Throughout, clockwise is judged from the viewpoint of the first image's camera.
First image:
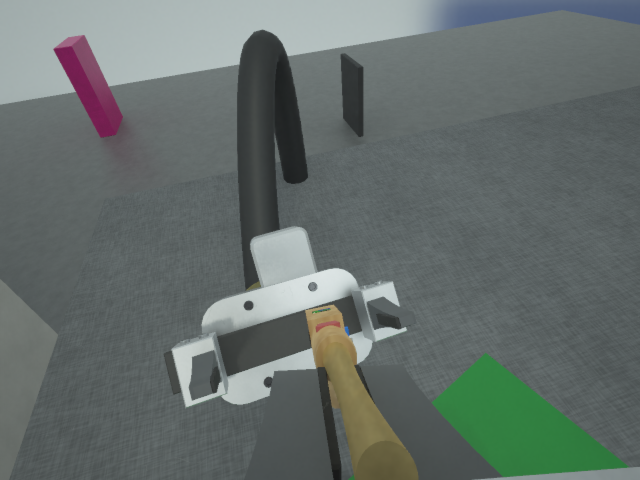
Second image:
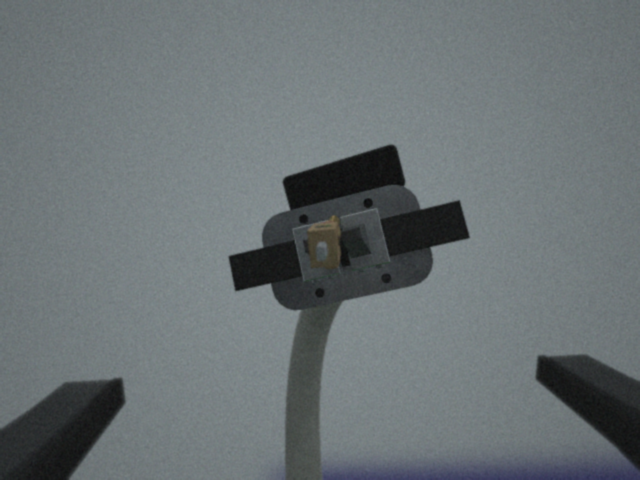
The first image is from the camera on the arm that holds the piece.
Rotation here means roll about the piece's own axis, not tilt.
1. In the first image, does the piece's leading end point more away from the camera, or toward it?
away
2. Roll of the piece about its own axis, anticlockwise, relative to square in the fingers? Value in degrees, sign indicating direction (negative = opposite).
8.8
